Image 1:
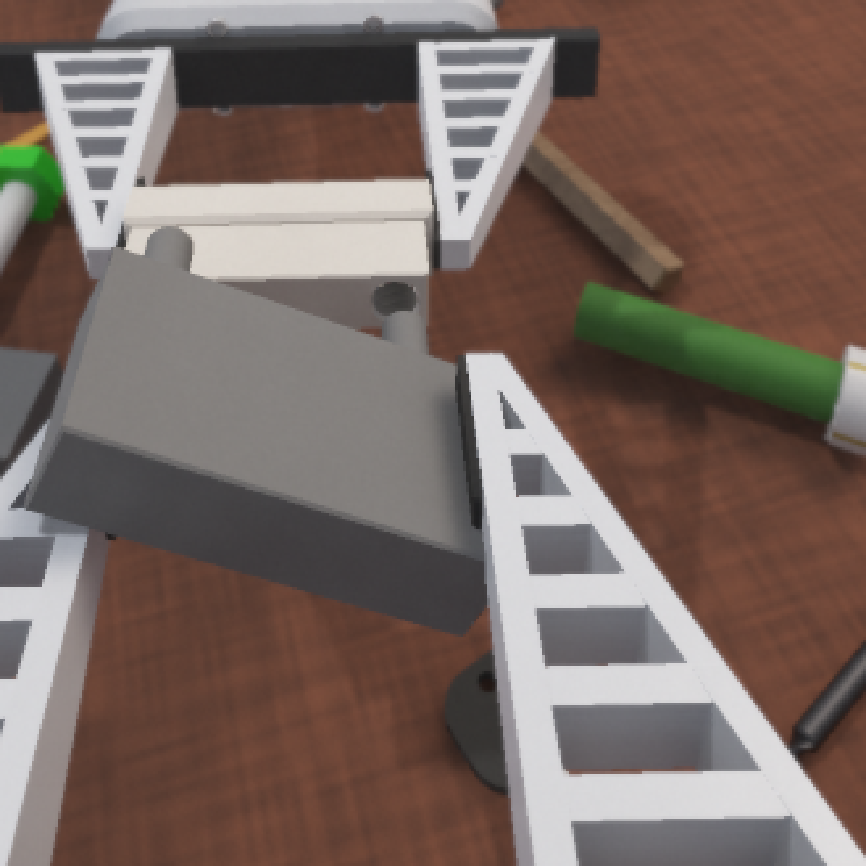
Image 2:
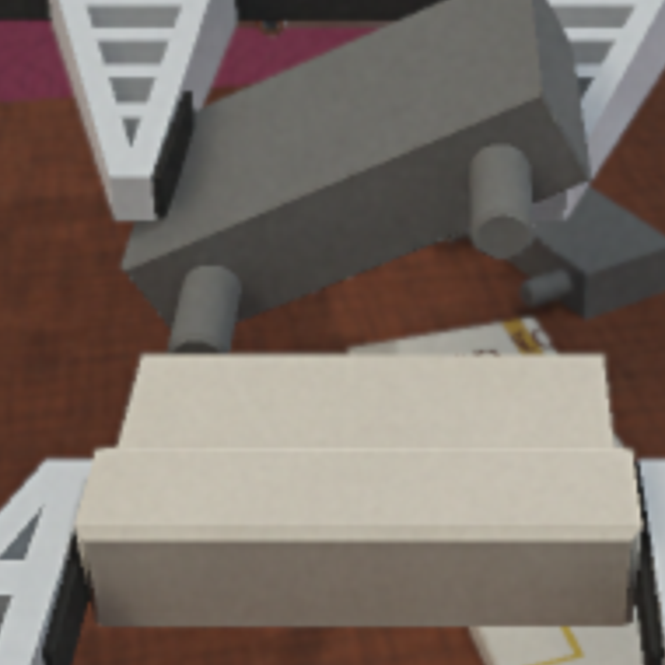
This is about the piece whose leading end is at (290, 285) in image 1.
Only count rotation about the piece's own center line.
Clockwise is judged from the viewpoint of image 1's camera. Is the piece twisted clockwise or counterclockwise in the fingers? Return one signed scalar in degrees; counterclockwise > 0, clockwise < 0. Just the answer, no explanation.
-27
